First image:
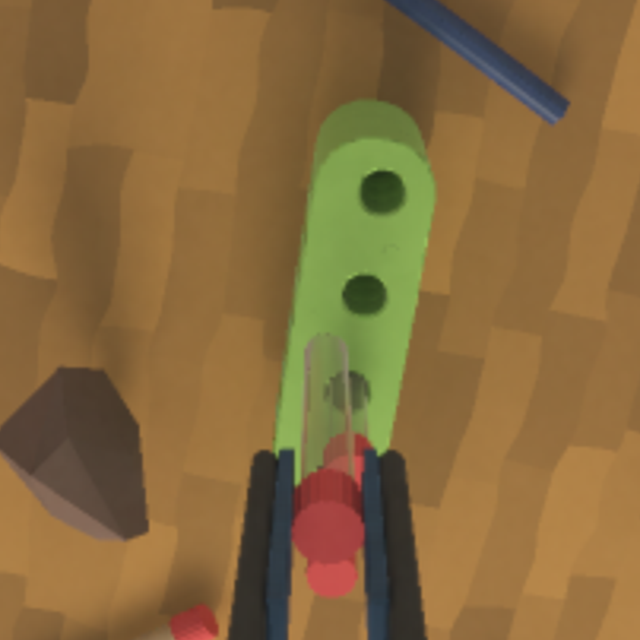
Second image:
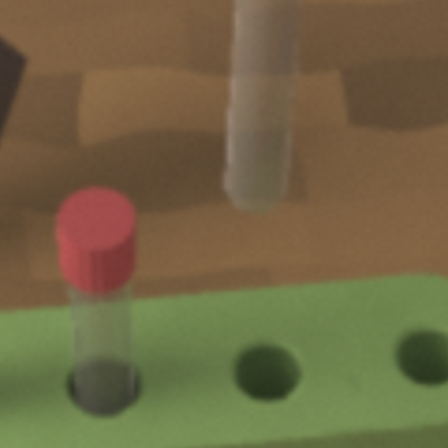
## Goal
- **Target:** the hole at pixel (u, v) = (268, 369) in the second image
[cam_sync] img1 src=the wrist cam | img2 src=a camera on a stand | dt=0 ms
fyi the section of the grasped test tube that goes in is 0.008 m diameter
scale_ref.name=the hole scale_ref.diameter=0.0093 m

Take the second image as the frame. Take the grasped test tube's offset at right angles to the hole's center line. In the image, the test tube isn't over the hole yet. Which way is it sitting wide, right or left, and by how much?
Left, 2 mm
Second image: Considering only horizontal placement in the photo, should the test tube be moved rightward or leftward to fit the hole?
It should be moved rightward.
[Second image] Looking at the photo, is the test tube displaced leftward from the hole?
Yes
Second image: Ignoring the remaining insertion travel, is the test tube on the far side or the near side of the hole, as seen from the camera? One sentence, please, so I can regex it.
It is on the far side.
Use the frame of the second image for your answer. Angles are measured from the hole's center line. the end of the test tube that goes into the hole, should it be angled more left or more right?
right
